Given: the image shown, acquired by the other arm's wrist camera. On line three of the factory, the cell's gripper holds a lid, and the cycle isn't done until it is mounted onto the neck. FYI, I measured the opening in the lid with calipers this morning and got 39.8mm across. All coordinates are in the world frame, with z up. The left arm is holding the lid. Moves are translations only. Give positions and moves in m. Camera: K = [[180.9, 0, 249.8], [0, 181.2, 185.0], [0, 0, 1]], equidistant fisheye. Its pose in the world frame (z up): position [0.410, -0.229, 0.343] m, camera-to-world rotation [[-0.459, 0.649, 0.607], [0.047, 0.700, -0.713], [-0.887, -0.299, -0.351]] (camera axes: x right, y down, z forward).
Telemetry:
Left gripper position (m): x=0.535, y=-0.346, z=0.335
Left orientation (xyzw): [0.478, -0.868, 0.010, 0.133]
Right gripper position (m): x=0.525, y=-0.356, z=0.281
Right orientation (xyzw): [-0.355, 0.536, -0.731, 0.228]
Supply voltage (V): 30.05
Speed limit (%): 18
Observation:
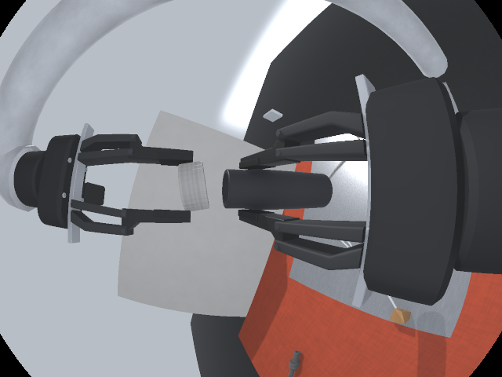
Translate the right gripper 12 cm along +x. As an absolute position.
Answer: x=0.645, y=-0.356, z=0.281
